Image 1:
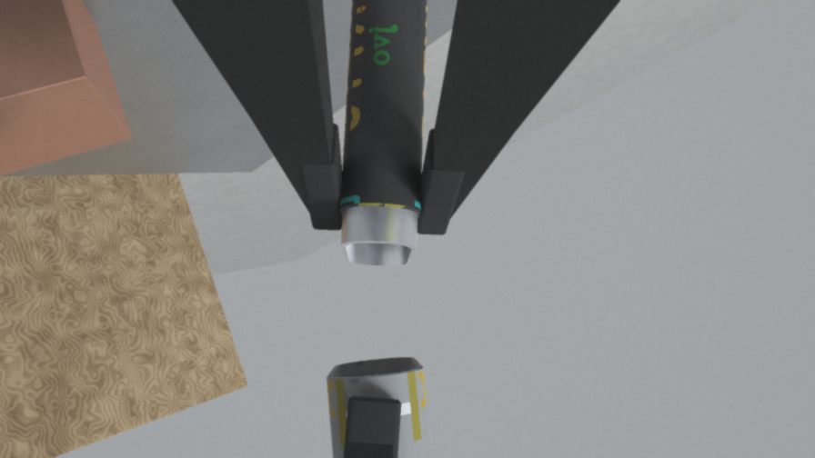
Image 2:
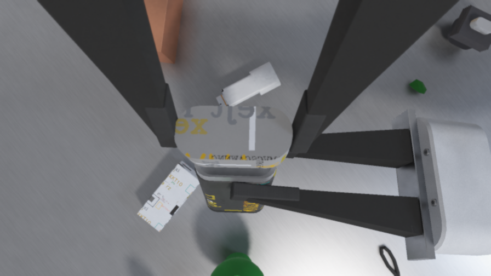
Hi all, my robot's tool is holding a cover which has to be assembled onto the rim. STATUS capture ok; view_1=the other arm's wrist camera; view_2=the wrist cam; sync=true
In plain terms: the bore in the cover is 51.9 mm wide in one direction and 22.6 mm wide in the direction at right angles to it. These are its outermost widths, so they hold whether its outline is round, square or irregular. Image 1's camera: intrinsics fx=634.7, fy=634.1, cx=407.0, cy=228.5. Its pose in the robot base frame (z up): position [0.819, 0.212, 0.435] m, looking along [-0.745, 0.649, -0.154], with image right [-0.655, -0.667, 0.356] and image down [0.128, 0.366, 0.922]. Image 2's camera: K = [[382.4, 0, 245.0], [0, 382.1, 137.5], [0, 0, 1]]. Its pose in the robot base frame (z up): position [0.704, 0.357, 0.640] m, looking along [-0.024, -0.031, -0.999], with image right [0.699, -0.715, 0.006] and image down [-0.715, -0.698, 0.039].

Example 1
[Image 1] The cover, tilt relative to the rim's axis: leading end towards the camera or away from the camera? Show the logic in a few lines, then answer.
If it were straight, the cover would be seen about 91° from end-on
It's seen about 95° from end-on
Its rear end leans 95 - 91 = 4° away from the camera, so its leading end points towards the camera
So: towards

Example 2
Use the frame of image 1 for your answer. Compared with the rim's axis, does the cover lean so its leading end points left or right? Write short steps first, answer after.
Leading end at [374, 366]
10 mm back along its center line: [378, 401]
If it were straight, that would be at [373, 402]
The difference has a component of 4.8 px right
At about 3.51 px/mm, that's 4.8 / 3.51 = 1.4 mm
Its rear end leans asin(1.4 / 10) = 8° that way, so its leading end points left
So: left

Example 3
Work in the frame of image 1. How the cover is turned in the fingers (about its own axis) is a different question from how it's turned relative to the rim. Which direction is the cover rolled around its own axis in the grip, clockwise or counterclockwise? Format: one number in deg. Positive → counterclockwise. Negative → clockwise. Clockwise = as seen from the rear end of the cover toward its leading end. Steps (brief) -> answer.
Across its leading end, its midline runs from [330, 370] to [418, 361]
Square in the fingers, that would run from [330, 370] to [418, 361]
So it's rolled about 0°
So: 0
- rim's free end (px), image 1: [378, 255]
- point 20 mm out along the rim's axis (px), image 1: [375, 323]
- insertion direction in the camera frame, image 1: [0.04, -0.98, 0.19]
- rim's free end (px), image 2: [235, 161]
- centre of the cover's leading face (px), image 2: [236, 143]
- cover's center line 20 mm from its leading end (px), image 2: [233, 134]
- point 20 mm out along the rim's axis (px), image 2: [235, 150]
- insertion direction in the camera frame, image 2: [-0.02, 0.35, 0.94]
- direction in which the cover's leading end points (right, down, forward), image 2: [0.04, 0.22, 0.97]
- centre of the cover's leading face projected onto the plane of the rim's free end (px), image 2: [236, 161]
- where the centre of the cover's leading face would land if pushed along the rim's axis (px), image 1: [379, 255]
